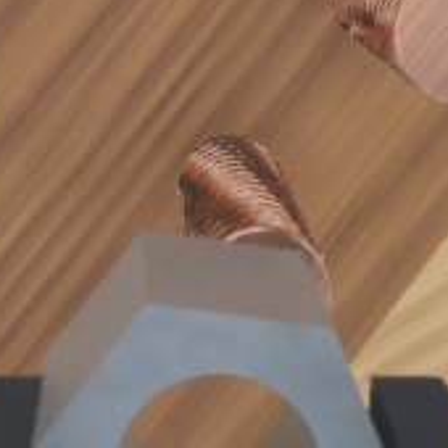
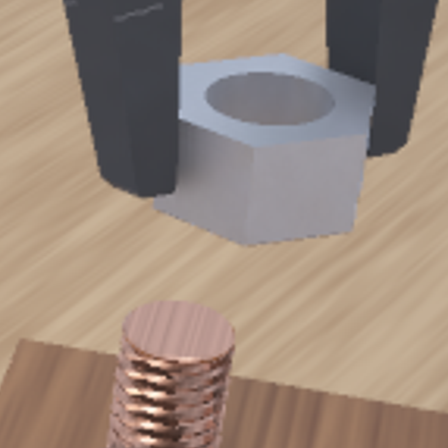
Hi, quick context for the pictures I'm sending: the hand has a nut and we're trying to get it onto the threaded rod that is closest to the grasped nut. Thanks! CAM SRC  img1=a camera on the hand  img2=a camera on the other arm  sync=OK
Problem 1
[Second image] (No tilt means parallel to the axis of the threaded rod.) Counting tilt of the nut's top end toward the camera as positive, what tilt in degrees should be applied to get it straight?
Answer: 2°
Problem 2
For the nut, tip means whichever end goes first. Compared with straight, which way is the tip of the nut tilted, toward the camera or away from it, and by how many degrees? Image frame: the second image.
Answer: Toward the camera, 2°
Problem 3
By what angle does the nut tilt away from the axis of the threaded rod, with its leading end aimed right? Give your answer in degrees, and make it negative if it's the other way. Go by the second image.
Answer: 3
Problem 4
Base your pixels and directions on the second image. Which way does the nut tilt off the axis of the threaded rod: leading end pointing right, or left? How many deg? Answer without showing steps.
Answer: 3° right
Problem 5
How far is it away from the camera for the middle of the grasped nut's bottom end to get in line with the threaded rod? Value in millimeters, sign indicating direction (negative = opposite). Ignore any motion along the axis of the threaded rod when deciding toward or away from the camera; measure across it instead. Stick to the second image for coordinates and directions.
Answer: -3
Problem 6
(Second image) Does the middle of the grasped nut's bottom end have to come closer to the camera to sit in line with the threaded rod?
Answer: Yes
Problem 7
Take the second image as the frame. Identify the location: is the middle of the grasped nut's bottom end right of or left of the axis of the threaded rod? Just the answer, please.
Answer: Right
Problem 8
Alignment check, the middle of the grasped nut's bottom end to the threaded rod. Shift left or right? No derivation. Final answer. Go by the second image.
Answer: Left
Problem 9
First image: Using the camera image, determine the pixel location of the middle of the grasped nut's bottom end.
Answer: (201, 376)
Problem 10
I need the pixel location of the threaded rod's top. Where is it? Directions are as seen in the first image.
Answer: (264, 297)
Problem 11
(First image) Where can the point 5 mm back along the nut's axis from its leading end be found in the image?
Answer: (208, 422)
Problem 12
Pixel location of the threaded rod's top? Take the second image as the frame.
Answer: (179, 328)
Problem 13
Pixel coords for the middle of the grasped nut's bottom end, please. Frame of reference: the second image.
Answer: (258, 197)
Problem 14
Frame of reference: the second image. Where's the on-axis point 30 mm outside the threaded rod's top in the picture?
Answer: (219, 49)
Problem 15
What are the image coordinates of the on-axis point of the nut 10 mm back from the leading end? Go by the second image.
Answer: (269, 100)
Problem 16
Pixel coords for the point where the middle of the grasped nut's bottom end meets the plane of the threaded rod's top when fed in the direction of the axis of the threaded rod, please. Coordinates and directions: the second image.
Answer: (238, 321)
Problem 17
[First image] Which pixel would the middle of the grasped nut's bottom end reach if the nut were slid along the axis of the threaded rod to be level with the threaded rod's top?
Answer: (189, 285)
